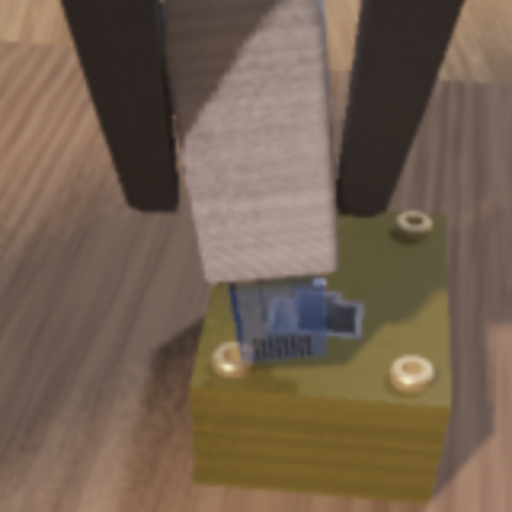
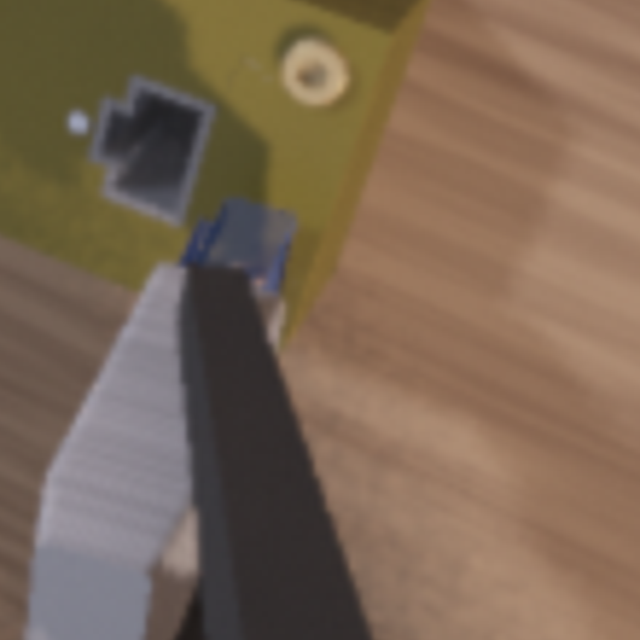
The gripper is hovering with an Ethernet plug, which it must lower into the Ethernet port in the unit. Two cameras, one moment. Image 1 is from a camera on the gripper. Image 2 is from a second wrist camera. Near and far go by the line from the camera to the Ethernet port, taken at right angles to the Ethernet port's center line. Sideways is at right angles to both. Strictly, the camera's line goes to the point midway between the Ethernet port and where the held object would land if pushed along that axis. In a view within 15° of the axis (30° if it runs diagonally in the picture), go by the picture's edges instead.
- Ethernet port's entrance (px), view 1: [315, 316]
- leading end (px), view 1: [283, 343]
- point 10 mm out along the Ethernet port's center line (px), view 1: [320, 256]
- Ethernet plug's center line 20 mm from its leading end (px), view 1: [268, 215]
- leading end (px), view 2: [253, 252]
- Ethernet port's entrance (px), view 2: [156, 151]
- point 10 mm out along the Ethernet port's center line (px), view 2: [118, 192]
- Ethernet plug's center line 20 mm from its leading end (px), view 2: [195, 379]
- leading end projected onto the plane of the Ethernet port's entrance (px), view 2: [268, 232]
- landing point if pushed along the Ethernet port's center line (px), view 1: [282, 370]
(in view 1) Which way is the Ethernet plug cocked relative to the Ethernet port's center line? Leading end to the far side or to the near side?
far side
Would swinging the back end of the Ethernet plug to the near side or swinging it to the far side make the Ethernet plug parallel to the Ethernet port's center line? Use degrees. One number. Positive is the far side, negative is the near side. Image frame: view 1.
5
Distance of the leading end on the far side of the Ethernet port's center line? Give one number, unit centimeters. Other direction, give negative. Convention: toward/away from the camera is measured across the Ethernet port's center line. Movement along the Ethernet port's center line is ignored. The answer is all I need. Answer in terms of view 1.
-1.3
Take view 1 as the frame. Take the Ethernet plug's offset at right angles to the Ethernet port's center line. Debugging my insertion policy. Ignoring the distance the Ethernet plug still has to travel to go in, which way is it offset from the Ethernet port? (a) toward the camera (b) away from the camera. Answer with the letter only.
a
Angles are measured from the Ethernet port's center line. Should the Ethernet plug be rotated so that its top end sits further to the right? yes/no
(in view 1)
yes
